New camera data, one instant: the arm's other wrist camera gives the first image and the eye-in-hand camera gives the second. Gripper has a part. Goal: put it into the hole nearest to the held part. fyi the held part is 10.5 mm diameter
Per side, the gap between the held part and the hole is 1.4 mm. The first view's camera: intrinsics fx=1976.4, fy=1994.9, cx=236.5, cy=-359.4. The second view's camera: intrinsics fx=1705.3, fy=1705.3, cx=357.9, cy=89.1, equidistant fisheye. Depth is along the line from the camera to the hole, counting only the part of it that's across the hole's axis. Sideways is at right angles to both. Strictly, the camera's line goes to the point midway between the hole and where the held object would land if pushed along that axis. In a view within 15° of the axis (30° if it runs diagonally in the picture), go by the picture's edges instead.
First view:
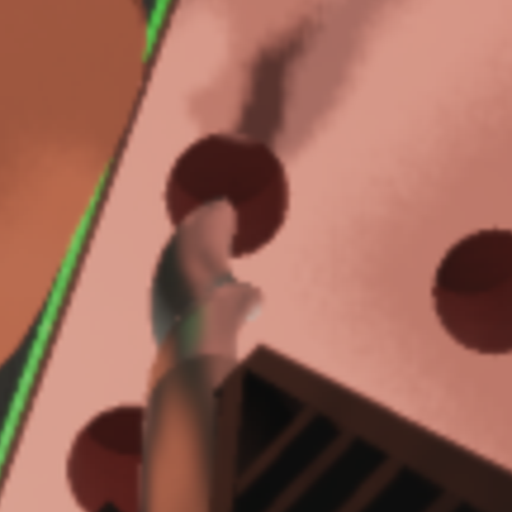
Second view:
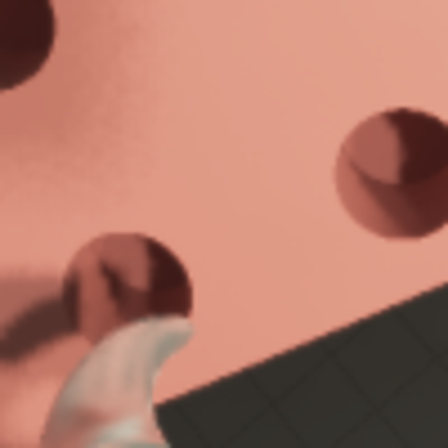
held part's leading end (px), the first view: (204,248)
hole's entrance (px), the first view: (227,195)
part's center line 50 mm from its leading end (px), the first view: (212,452)
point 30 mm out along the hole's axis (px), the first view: (235,287)
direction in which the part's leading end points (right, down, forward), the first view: [-0.03, 0.01, 1.00]
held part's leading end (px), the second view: (142,342)
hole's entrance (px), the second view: (126,295)
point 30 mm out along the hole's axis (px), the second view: (74,417)
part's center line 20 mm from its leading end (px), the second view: (108,431)
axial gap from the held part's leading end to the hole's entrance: 11.7 mm
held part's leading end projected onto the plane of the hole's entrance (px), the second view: (158,299)
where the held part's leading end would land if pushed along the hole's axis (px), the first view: (203,214)
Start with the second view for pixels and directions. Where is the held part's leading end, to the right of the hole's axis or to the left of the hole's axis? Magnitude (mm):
right, 3.1 mm
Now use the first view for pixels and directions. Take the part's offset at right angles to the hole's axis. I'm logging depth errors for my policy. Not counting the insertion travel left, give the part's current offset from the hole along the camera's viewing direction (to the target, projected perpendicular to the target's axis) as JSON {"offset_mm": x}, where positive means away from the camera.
{"offset_mm": 1.8}
